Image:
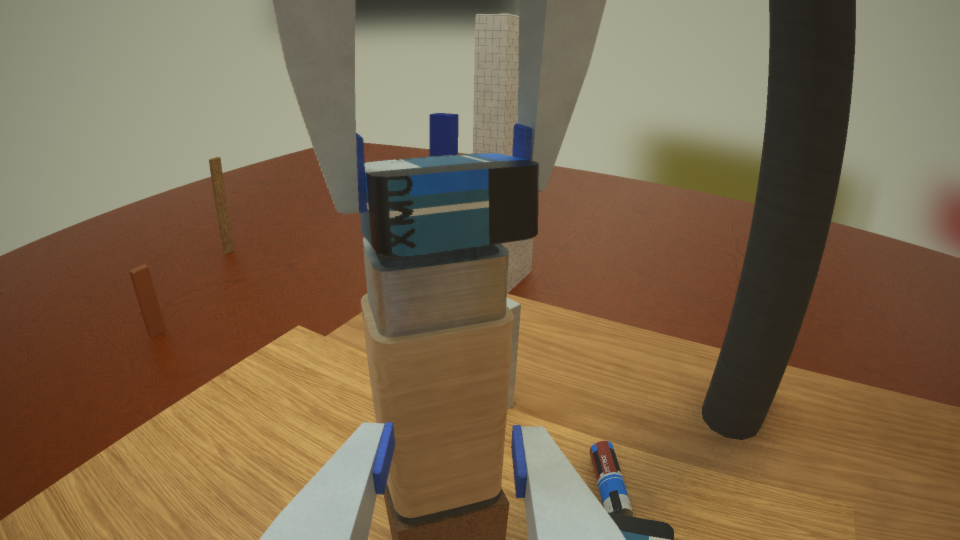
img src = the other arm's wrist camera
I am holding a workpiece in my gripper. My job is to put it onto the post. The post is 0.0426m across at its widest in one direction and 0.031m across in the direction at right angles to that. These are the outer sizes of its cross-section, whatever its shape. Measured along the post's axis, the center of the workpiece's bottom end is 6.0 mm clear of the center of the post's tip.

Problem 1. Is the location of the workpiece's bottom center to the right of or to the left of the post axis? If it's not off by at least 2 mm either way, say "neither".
Right

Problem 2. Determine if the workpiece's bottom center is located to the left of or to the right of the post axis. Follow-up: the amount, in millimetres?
Right, 4 mm

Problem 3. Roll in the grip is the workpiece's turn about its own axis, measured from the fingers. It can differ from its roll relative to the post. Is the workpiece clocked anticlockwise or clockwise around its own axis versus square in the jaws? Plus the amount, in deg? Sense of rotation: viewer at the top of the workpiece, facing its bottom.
0 degrees

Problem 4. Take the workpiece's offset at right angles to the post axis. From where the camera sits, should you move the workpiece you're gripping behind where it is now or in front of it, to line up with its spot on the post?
Behind

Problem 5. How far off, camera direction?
4 mm too close to the camera.

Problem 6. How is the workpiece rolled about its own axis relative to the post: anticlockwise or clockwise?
Anticlockwise

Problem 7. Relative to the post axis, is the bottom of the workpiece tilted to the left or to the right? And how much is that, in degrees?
Right, 2 degrees

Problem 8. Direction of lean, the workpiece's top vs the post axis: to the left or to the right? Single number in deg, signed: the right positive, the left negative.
-2

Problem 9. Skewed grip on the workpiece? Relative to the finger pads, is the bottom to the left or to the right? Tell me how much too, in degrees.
0 degrees

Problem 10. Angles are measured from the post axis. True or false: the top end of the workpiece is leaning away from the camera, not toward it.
True

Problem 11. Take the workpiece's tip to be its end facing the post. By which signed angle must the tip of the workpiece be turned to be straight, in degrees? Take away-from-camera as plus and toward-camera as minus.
+5°
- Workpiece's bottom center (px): (446, 231)
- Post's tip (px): (433, 244)
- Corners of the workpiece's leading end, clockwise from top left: (357, 228), (493, 211), (547, 237), (381, 261)
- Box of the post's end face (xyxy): [361, 222, 513, 273]
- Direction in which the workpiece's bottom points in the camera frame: [0.02, 0.94, 0.34]
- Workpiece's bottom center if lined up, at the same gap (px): (432, 227)
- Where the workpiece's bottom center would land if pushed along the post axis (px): (447, 249)
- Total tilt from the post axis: 6 degrees
